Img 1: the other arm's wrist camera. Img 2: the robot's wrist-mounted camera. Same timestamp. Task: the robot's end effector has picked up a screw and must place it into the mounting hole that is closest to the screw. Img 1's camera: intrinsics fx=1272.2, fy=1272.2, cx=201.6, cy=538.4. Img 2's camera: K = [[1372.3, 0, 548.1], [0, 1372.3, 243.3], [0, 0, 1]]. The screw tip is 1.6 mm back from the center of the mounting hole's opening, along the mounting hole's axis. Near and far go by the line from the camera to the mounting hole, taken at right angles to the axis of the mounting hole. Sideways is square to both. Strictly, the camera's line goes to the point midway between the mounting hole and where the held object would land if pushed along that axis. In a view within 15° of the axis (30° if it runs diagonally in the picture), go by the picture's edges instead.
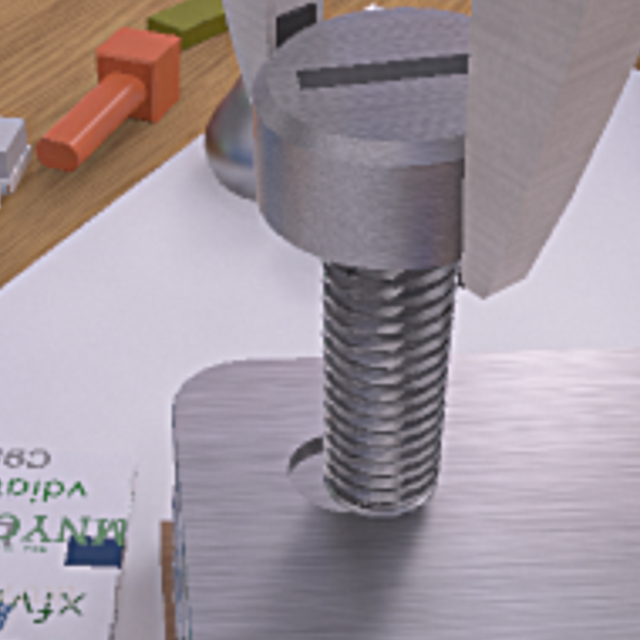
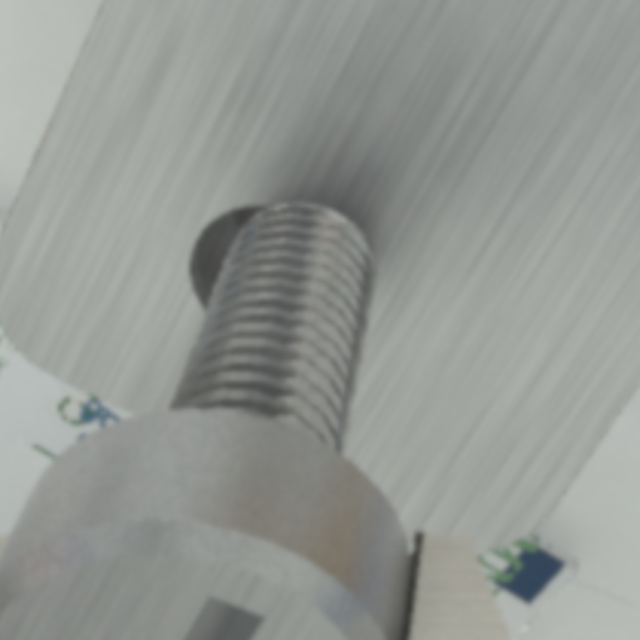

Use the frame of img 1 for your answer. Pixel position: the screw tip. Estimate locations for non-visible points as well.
(380, 478)
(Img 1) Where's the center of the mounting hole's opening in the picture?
(347, 471)
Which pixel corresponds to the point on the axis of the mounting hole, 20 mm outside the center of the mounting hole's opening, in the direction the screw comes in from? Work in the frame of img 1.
(358, 379)
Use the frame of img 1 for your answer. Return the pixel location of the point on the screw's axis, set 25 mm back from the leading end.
(385, 365)
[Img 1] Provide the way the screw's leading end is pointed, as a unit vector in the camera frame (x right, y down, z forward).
[0.07, 0.67, 0.74]
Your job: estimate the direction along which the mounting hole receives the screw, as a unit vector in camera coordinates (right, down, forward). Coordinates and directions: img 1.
[-0.01, 0.71, 0.70]
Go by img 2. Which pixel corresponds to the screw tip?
(304, 264)
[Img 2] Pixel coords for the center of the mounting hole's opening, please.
(265, 275)
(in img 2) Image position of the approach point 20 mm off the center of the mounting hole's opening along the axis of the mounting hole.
(234, 345)
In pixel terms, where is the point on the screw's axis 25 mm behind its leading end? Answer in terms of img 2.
(273, 373)
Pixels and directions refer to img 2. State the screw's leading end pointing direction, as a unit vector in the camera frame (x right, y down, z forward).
[-0.01, -0.50, 0.86]
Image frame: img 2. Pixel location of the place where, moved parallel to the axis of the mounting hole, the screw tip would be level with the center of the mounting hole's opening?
(306, 258)
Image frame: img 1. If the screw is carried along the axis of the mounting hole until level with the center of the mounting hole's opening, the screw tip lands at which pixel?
(379, 485)
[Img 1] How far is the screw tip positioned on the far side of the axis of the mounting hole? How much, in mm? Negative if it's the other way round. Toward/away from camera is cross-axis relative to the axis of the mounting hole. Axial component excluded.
-2
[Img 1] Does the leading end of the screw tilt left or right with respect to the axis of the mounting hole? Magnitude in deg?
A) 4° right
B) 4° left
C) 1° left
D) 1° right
A
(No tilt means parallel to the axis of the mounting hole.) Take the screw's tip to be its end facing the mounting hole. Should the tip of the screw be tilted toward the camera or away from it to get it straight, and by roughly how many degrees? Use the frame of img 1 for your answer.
Toward the camera, 4°
